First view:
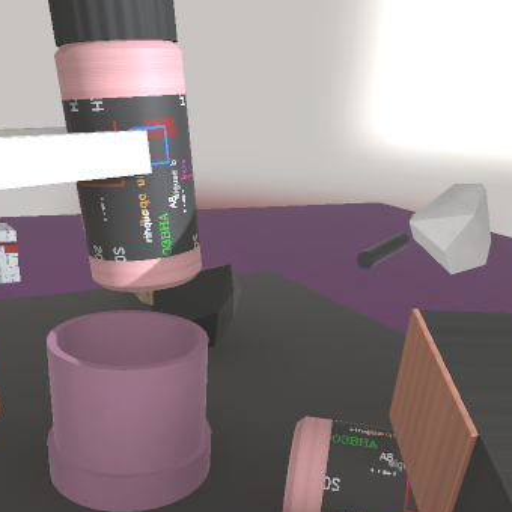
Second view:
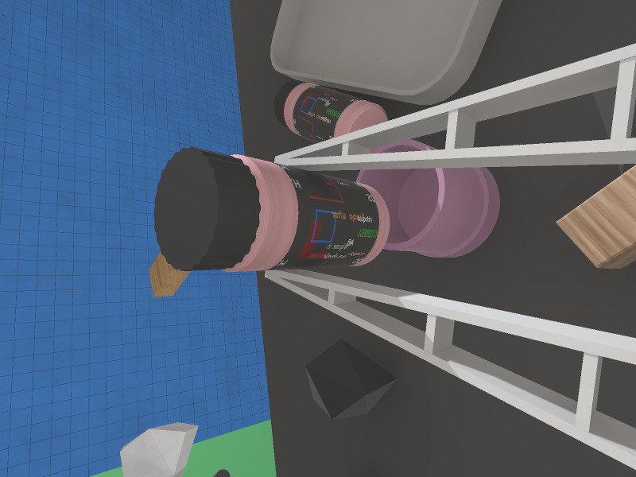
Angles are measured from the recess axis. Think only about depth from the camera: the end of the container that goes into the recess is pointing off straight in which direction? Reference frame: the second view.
Away from the camera
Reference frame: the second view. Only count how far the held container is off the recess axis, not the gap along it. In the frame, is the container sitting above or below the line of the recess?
Below
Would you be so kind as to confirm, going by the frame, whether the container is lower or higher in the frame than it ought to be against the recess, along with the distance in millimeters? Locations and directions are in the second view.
Lower, 14.5 mm
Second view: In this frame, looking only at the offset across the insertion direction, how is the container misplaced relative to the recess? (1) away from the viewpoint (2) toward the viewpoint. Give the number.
1
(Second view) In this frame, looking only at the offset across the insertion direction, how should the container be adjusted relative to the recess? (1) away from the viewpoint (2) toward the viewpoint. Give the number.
2
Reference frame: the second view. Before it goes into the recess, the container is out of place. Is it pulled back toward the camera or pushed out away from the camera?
Pushed out
